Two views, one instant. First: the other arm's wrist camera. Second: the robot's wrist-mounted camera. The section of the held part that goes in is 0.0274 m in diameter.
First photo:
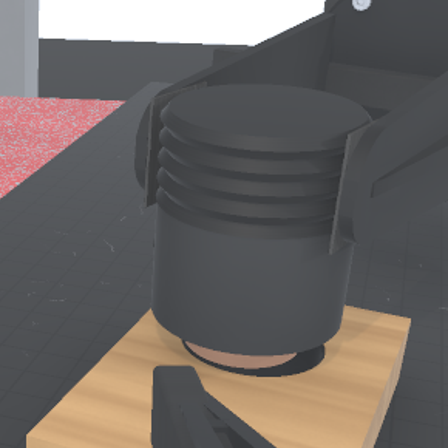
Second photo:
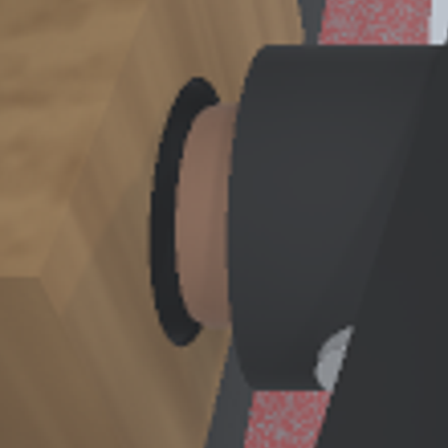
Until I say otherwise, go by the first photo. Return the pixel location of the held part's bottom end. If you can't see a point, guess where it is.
(241, 339)
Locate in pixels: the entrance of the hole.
(252, 342)
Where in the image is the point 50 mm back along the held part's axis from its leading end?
(264, 125)
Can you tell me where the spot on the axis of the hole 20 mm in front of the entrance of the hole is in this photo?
(262, 261)
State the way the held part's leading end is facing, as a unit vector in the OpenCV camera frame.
[0.00, 0.87, 0.49]
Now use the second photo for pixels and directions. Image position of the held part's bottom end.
(205, 214)
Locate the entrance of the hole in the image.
(194, 209)
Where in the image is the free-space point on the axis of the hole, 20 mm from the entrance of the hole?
(356, 215)
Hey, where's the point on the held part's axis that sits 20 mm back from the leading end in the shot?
(366, 214)
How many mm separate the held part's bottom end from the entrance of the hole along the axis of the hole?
0.7 mm
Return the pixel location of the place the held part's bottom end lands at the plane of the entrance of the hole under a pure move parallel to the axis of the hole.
(200, 214)
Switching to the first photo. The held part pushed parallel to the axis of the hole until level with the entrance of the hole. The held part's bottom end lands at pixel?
(241, 341)
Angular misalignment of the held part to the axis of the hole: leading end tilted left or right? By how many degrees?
Right, 1°
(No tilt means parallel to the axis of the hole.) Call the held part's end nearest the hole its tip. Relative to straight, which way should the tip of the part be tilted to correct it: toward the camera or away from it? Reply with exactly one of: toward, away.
toward
